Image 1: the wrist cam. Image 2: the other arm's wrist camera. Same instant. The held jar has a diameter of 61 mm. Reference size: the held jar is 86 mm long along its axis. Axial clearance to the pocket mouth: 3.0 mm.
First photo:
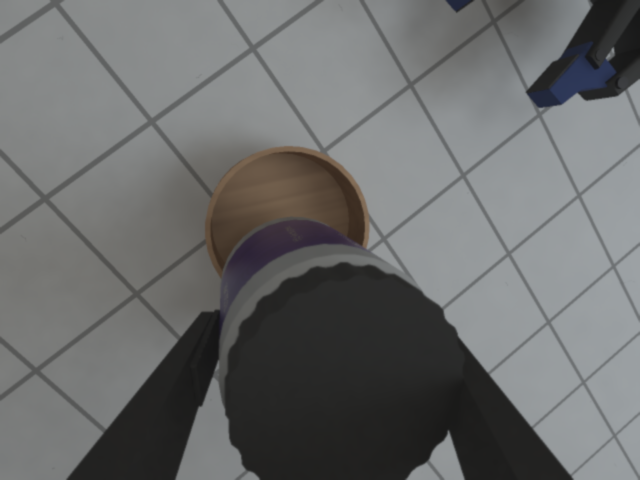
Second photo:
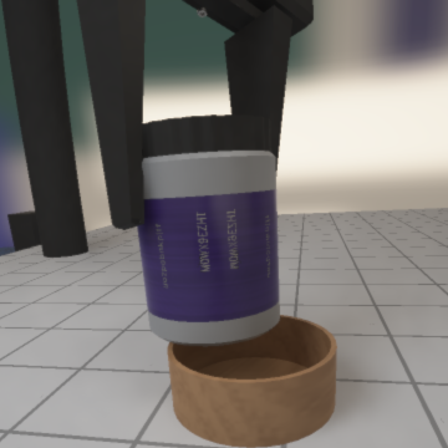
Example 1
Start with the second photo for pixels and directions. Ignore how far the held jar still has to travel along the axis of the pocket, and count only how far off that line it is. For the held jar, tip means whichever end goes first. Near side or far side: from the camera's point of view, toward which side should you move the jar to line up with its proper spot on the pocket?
Near side
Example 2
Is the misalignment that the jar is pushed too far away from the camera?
Yes
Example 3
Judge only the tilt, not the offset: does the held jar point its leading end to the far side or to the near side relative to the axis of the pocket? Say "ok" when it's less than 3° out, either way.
ok
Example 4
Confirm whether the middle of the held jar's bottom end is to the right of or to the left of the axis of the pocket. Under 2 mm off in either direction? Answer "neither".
Left
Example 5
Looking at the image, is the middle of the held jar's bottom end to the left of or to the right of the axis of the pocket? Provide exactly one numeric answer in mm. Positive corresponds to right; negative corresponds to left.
-15.5
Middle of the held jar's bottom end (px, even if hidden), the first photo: (292, 285)
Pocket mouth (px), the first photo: (291, 231)
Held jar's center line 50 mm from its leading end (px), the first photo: (318, 332)
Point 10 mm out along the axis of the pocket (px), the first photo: (295, 234)
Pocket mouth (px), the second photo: (250, 341)
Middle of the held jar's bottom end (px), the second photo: (215, 322)
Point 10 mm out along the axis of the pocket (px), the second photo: (249, 319)
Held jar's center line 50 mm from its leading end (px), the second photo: (207, 215)
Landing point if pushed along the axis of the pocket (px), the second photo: (215, 328)
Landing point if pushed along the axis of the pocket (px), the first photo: (291, 283)
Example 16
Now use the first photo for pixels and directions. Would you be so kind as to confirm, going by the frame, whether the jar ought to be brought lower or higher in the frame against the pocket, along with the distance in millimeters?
Higher, 23.4 mm
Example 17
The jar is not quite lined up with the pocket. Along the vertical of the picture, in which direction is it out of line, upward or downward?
Downward
